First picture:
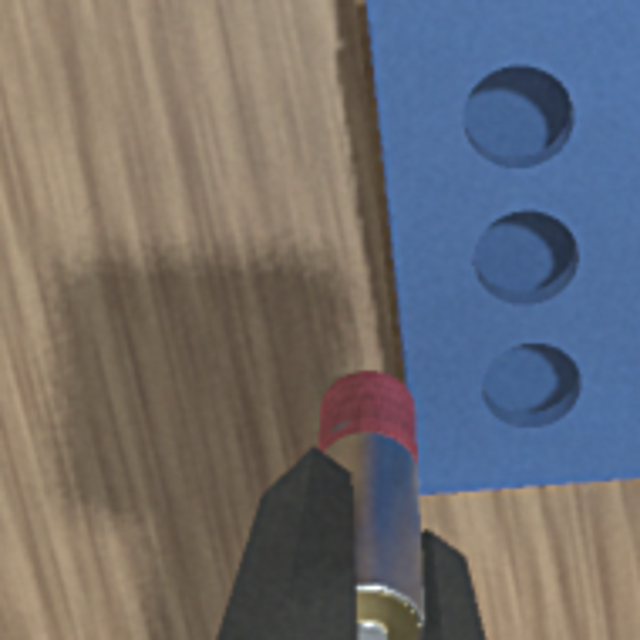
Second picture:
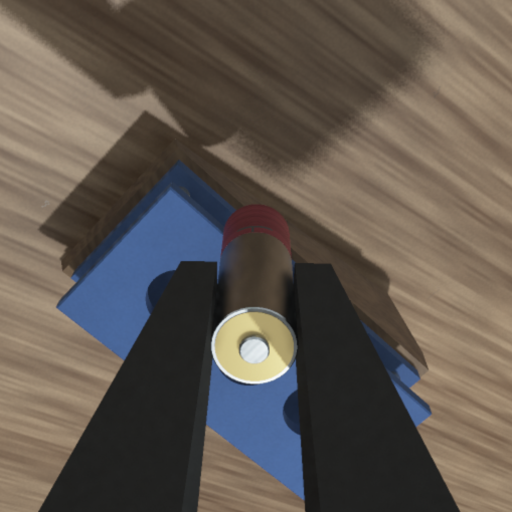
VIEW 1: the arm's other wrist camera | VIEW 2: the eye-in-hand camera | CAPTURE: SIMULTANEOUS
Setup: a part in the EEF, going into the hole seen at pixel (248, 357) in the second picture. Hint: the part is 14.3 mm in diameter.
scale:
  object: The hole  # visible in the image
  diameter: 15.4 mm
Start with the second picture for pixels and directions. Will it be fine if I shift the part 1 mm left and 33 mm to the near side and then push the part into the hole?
No. That move goes the wrong way. Shift the part 1 mm left and 33 mm to the far side. Then guide it straight in.
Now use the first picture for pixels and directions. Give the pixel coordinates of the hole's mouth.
(526, 258)
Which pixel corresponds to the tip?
(367, 409)
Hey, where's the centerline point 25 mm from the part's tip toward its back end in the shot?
(367, 509)
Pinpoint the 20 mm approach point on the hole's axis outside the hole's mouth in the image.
(541, 326)
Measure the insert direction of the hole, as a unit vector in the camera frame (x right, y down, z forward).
[0.02, -0.60, 0.80]
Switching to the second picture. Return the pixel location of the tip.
(256, 234)
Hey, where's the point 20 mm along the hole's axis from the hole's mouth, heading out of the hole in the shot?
(247, 404)
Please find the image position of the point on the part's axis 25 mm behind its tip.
(255, 283)
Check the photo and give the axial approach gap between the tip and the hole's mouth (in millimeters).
4
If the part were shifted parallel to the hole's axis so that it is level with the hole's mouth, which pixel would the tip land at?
(256, 228)
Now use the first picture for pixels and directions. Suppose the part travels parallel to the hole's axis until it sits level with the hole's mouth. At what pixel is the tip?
(367, 395)
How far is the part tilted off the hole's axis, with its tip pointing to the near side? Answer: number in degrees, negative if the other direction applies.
0
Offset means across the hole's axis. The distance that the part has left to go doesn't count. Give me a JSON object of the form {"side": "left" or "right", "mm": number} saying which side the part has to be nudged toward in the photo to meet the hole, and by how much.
{"side": "right", "mm": 25}
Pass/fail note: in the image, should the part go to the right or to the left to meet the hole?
To the right
